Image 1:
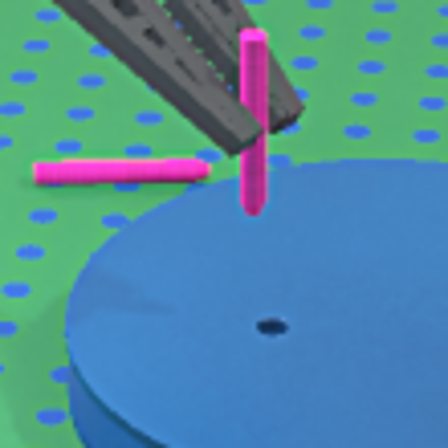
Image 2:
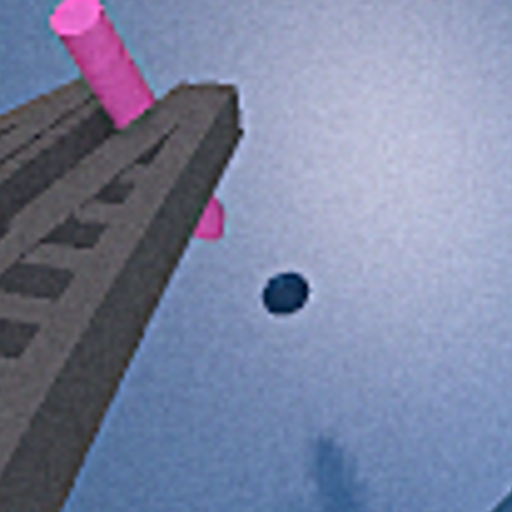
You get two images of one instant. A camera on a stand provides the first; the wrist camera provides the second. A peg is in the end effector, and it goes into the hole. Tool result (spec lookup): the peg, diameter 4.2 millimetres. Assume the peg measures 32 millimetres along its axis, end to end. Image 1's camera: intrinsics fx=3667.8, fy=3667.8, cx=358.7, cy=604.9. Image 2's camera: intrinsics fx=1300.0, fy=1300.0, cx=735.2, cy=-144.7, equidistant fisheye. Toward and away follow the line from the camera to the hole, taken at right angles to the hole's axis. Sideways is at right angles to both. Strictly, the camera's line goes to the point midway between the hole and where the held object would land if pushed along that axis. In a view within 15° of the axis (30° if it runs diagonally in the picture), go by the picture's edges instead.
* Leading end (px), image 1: (253, 213)
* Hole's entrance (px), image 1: (272, 326)
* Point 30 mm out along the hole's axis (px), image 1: (272, 164)
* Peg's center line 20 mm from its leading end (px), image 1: (253, 102)
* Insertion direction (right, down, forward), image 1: [-0.02, 0.81, 0.58]
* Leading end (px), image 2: (213, 231)
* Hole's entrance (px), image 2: (285, 293)
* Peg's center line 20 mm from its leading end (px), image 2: (132, 106)
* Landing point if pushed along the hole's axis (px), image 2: (279, 326)
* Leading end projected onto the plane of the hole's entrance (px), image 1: (253, 318)
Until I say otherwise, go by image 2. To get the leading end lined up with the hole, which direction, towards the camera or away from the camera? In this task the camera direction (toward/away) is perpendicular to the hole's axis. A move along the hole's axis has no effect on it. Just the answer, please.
Away
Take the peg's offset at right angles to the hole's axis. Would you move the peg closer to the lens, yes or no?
No
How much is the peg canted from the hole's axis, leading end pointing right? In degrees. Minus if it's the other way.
0
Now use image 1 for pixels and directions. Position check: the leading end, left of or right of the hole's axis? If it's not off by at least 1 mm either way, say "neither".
Left
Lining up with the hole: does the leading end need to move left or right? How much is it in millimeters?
3.1 mm right
